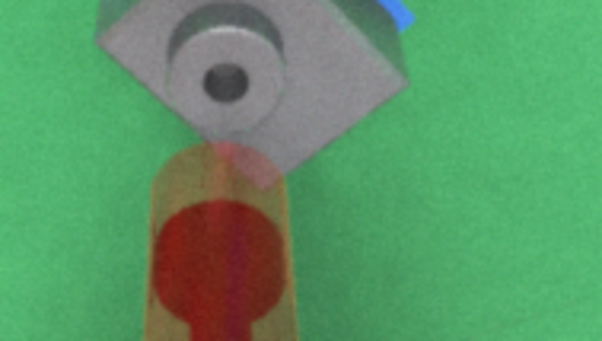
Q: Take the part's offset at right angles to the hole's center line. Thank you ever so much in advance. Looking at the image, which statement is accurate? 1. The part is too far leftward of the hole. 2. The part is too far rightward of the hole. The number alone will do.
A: 1
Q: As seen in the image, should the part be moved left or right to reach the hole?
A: Right
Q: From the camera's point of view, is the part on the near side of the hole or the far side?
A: The far side.
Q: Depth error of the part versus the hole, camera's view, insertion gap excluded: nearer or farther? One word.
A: farther
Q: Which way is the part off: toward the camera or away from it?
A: Away from the camera, 1 mm.
